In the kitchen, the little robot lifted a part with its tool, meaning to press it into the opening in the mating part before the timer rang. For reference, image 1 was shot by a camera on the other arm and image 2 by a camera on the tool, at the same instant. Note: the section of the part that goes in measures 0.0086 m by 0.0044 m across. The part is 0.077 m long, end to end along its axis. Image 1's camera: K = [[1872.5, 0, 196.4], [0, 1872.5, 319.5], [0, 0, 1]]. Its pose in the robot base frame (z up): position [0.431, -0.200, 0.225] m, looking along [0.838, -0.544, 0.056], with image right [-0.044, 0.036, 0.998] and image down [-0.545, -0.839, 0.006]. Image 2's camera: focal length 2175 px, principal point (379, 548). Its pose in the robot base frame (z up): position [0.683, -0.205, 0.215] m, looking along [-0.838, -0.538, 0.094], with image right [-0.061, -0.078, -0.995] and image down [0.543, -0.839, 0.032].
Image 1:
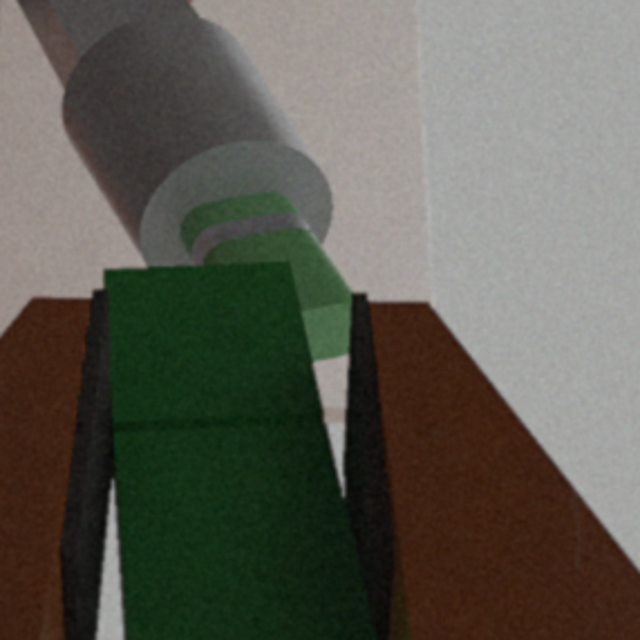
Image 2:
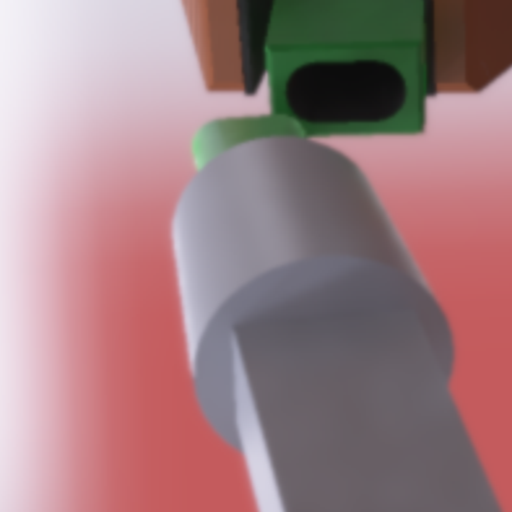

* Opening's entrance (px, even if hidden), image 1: (195, 311)
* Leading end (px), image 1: (308, 336)
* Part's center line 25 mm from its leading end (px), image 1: (199, 162)
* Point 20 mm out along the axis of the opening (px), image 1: (174, 160)
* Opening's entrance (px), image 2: (345, 92)
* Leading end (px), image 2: (248, 142)
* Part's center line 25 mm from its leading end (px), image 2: (298, 287)
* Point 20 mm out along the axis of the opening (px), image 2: (333, 201)
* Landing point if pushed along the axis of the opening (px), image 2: (250, 135)
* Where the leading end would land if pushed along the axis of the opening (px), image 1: (311, 348)

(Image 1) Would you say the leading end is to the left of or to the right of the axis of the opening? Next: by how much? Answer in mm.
6.7 mm right

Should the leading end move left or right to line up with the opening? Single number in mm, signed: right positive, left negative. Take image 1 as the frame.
-6.7

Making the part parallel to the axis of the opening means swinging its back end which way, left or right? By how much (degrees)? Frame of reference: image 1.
12 degrees right

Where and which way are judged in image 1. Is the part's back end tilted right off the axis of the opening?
No

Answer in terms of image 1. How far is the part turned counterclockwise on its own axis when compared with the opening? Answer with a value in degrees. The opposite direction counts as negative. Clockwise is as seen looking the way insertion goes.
-2

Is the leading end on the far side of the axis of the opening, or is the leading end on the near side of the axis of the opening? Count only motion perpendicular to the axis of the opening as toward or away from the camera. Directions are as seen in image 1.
Far side

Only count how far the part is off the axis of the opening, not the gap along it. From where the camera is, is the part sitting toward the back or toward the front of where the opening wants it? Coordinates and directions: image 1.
back
